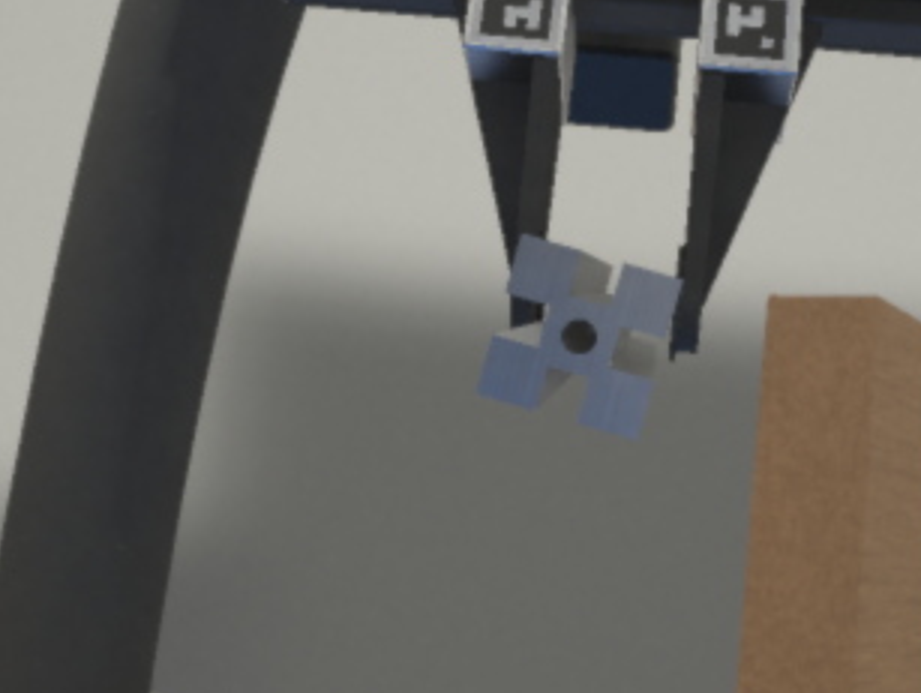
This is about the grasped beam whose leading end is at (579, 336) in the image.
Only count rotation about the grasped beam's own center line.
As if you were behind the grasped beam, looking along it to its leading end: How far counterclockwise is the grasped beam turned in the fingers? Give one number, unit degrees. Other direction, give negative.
+11

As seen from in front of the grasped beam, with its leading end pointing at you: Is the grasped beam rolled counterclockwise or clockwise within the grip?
Clockwise

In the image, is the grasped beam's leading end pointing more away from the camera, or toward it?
Toward

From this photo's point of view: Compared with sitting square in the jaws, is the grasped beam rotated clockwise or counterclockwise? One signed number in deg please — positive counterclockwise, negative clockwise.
-11
